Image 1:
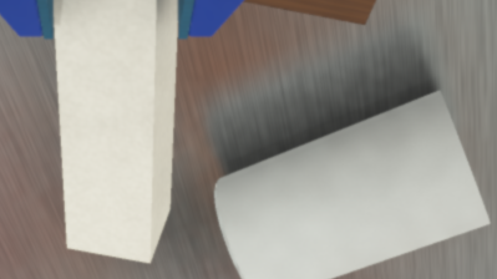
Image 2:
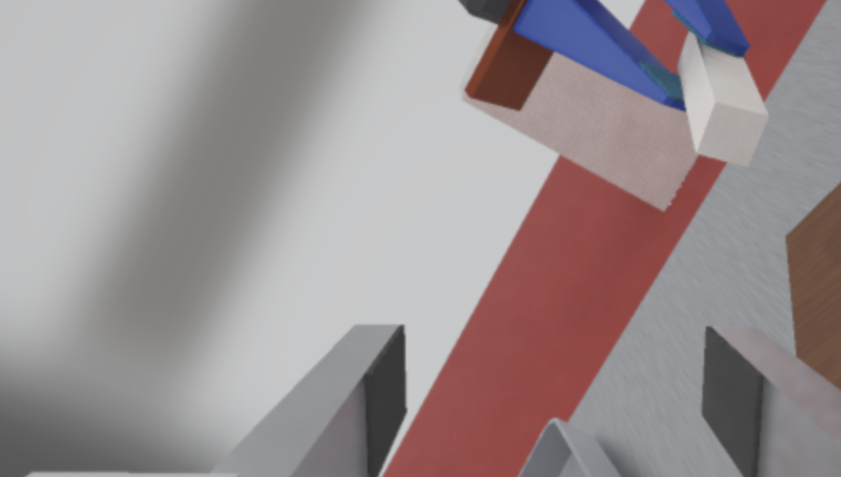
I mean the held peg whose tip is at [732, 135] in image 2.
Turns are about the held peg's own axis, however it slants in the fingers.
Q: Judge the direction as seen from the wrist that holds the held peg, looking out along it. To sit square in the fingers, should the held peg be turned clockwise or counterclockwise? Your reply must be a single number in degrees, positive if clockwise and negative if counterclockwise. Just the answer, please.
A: -16
